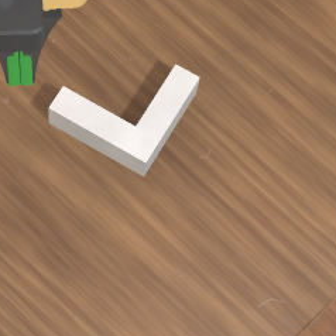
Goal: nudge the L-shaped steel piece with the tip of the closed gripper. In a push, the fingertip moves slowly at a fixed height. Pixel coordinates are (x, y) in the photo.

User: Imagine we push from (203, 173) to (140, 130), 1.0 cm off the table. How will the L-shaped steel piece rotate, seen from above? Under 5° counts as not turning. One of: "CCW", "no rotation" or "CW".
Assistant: no rotation
